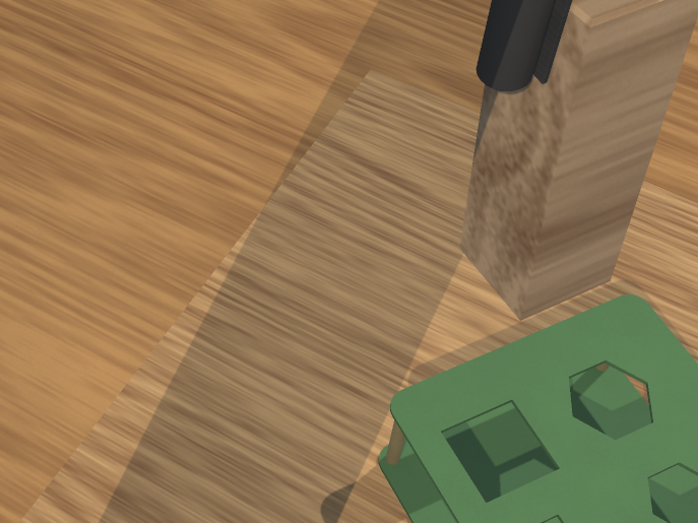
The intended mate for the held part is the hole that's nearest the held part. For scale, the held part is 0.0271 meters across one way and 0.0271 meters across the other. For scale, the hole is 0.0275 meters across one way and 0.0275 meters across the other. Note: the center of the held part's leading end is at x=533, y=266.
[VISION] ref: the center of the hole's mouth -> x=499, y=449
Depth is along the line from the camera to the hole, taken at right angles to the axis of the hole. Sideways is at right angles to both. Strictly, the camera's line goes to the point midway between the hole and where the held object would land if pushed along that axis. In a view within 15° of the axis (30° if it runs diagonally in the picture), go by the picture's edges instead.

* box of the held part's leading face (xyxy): [464, 218, 604, 319]
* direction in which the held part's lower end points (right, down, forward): [0.05, 0.63, 0.77]
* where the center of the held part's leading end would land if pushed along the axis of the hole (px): x=475, y=424
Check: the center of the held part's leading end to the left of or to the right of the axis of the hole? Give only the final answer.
left
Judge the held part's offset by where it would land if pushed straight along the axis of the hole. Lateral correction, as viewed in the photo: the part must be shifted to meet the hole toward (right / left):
Right
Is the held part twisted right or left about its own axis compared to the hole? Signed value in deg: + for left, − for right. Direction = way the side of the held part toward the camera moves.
-1
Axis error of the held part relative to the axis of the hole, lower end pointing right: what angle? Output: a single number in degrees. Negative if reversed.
4
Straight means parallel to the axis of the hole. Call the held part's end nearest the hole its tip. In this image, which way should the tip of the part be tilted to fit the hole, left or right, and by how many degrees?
Left, 4 degrees
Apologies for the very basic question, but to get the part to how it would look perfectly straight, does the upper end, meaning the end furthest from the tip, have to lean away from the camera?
No
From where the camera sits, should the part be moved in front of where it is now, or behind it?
in front
